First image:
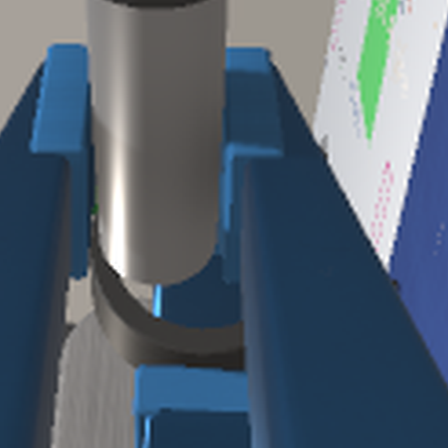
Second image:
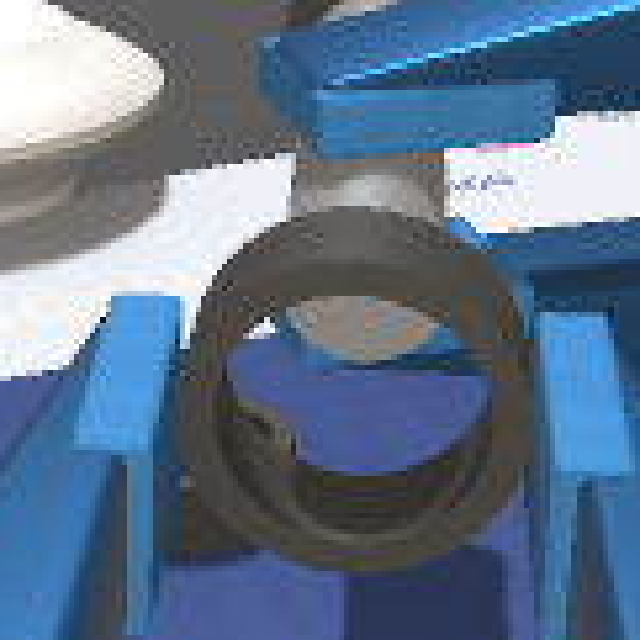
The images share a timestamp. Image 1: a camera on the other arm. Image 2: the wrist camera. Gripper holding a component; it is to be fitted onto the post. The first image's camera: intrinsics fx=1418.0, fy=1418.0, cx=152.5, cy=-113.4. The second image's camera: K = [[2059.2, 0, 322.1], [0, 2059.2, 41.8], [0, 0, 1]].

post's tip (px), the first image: [158, 233]
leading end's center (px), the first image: [203, 244]
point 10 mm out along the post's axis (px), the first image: [158, 275]
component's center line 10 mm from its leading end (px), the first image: [201, 283]
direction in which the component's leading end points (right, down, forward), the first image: [0.00, -0.69, -0.72]
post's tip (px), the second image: [365, 285]
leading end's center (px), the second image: [359, 359]
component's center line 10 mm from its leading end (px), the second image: [352, 421]
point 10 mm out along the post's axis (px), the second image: [362, 343]
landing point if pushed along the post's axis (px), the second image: [359, 344]
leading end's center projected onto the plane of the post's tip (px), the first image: [203, 233]
